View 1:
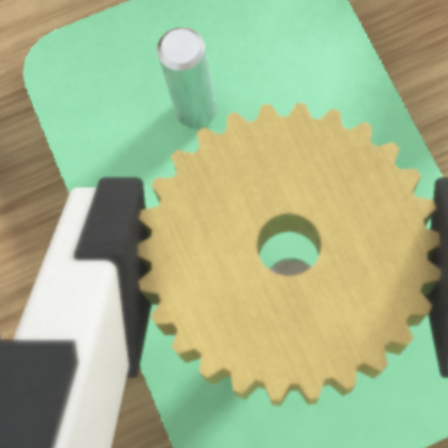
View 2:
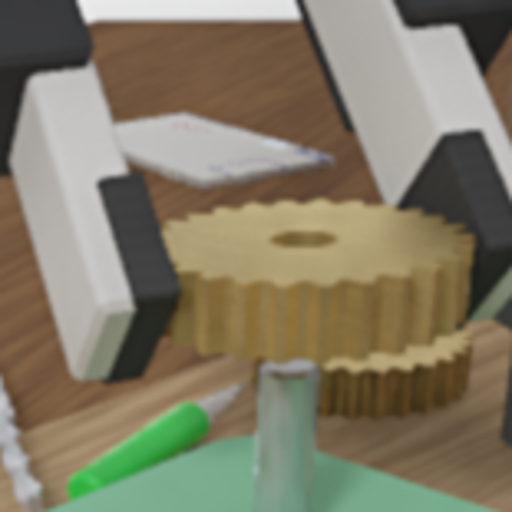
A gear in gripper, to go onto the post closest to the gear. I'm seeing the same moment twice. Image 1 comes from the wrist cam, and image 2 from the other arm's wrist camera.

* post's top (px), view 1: (291, 281)
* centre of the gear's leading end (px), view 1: (288, 261)
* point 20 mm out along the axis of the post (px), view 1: (291, 252)
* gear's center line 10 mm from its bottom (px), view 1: (288, 245)
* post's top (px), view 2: (290, 363)
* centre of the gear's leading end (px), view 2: (299, 312)
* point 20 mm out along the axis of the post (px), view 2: (297, 234)
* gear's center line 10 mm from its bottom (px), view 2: (303, 245)
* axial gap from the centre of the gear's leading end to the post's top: 9 mm
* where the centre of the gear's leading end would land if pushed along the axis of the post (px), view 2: (296, 366)
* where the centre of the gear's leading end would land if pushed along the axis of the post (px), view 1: (289, 273)
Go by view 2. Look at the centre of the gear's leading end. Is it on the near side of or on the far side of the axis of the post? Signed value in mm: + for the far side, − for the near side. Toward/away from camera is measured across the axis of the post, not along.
-1
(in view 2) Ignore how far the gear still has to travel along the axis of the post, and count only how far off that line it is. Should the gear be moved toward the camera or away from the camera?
away from the camera
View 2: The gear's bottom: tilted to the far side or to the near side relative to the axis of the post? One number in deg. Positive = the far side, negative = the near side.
-1
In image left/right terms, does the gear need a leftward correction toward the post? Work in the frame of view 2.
Yes
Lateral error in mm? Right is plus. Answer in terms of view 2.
1 mm
